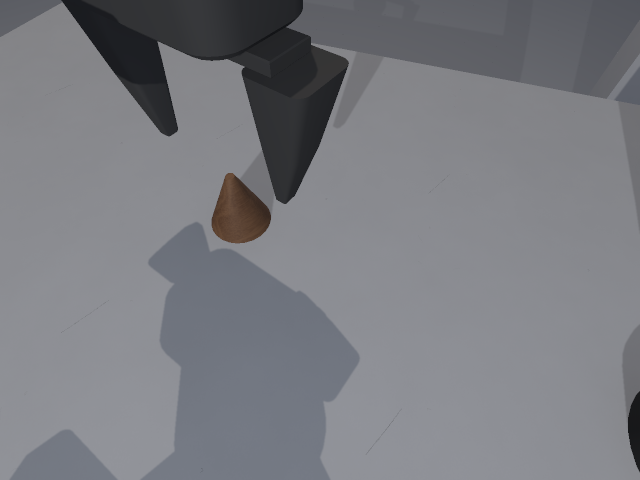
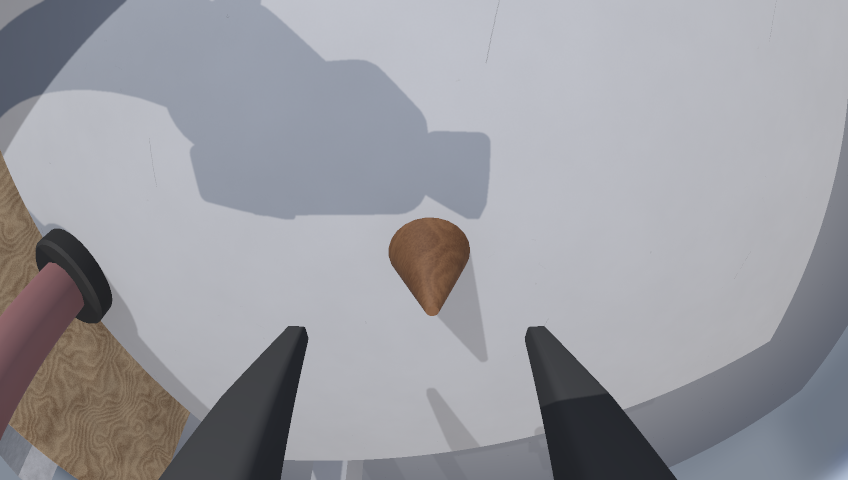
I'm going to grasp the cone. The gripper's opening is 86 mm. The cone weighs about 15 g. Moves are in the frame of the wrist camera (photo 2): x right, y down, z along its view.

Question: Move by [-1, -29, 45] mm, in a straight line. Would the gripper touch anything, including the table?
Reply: No

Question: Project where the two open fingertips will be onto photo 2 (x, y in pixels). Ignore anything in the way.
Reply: [332, 254] and [500, 254]
